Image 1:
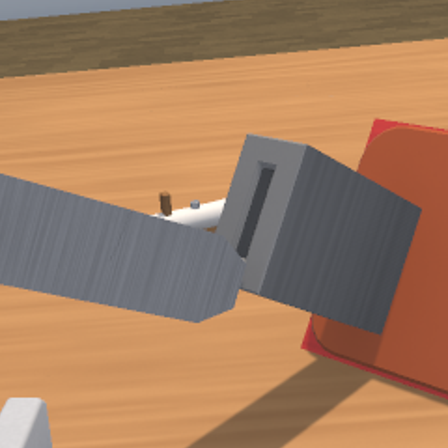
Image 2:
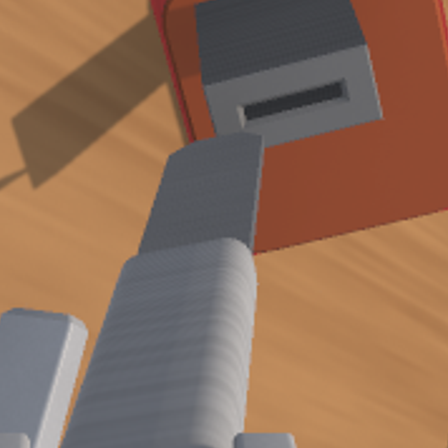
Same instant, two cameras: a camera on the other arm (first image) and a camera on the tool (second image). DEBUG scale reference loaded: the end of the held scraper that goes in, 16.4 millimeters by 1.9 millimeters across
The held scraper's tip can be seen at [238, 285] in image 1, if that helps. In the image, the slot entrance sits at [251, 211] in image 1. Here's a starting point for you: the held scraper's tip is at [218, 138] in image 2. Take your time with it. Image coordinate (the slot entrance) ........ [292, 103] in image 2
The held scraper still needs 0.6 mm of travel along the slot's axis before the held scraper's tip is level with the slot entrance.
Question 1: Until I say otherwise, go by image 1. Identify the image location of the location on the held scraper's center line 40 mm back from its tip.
[60, 243]

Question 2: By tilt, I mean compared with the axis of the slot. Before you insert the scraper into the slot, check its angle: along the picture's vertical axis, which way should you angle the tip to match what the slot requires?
Down

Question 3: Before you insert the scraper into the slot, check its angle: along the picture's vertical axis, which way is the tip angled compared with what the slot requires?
Up

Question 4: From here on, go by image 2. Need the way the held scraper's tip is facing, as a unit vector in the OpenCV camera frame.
[0.20, -0.34, 0.92]

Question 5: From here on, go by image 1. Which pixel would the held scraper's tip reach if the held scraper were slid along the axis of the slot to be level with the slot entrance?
[240, 286]

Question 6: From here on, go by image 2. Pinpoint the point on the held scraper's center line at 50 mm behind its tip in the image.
[200, 222]

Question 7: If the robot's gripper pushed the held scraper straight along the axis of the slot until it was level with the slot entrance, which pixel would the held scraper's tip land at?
[218, 137]

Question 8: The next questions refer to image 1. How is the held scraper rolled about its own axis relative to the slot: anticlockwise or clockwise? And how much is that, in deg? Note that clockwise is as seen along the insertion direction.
Clockwise, 1°

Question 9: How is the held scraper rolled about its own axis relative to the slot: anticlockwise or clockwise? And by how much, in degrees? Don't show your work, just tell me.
Clockwise, 1°

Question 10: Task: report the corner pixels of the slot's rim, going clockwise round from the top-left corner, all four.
[260, 166], [271, 168], [243, 257], [231, 254]

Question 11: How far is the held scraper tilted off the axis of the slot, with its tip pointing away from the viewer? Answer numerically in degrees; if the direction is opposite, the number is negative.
-9

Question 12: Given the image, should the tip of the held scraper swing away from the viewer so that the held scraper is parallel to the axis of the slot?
Yes

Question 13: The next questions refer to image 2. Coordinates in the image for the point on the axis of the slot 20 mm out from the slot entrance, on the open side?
[303, 147]

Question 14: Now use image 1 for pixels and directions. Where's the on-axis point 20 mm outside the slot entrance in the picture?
[185, 182]

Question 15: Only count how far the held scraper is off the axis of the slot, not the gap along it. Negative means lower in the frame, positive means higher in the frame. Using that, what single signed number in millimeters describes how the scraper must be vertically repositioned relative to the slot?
+14 mm

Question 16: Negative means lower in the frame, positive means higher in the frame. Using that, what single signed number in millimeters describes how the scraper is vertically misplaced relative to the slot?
-14 mm

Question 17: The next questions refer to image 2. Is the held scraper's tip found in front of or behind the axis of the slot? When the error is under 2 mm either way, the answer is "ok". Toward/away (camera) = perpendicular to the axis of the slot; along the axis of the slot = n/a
Behind

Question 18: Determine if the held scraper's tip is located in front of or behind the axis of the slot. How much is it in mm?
Behind, 4 mm
